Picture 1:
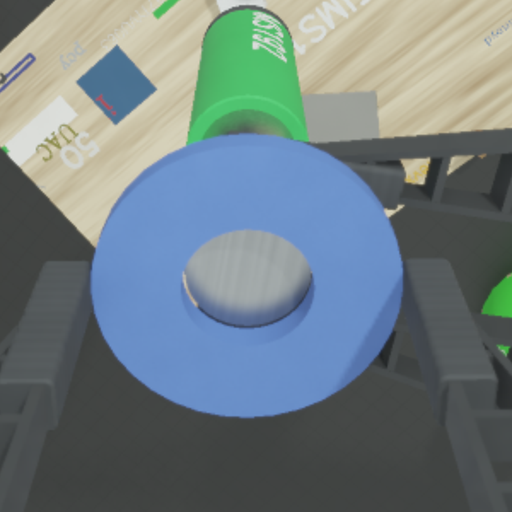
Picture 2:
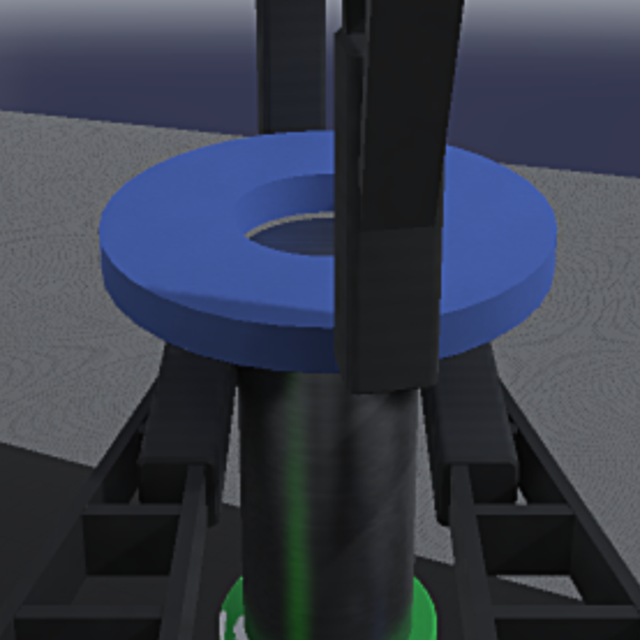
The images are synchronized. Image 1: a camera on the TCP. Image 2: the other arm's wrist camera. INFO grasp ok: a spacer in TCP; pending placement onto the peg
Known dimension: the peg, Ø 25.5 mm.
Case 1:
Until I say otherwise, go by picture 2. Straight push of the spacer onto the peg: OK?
Yes. It's lined up and straight, so push it straight on.
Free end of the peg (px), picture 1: [248, 271]
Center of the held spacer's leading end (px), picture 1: [247, 273]
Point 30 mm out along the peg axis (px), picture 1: [248, 362]
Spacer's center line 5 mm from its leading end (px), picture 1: [247, 286]
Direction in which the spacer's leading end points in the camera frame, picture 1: [-0.03, -0.34, 0.94]
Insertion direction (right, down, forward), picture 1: [-0.03, -0.34, 0.94]
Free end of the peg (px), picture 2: [328, 257]
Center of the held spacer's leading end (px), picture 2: [328, 252]
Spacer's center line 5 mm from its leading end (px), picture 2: [327, 219]
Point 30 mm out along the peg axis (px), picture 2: [328, 45]
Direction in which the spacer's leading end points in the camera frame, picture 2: [0.00, 0.95, 0.32]
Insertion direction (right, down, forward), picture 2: [0.00, 0.95, 0.31]
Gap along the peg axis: 0.7 mm
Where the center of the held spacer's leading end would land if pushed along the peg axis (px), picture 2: [328, 257]
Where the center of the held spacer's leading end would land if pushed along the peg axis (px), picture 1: [247, 271]
